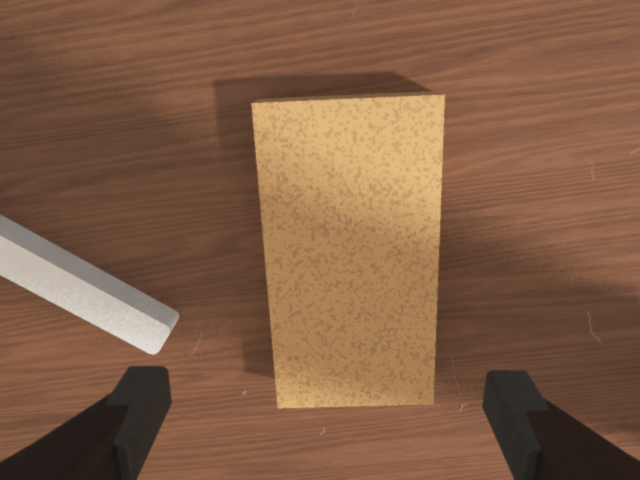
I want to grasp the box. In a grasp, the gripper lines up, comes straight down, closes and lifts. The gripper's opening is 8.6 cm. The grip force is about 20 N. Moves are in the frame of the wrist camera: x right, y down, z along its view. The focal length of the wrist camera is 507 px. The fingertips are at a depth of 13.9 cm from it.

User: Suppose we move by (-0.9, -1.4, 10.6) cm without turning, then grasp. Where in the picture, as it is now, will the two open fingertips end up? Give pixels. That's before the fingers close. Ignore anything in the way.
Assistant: (215, 295) and (393, 296)

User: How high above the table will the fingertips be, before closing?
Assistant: 0.9 cm

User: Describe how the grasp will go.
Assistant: A finger hits the box on the way in.

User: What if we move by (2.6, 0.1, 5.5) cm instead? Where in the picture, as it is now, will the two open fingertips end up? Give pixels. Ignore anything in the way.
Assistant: (280, 347) and (505, 350)

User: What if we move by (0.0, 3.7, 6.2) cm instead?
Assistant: (216, 435) and (433, 438)

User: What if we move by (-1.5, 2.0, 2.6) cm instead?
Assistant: (147, 423) and (410, 426)

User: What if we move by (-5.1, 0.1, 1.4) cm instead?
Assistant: (14, 374) and (297, 378)
